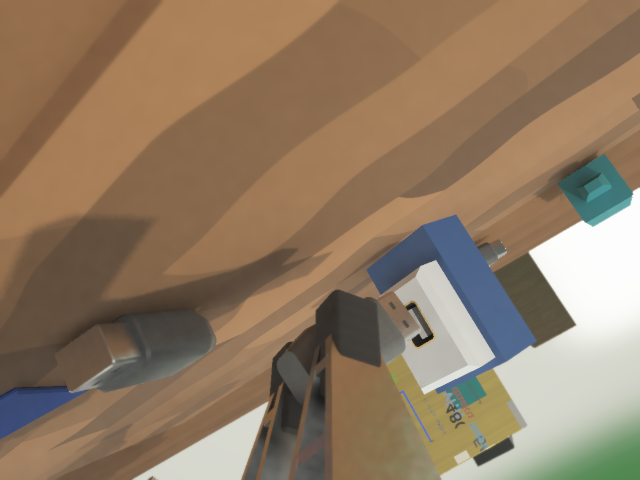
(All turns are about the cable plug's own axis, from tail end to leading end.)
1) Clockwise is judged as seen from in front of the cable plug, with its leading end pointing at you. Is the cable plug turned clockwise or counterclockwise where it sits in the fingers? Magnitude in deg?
counterclockwise, 2°
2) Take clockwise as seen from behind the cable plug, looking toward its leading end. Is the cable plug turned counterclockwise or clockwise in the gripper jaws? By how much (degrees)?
clockwise, 2°
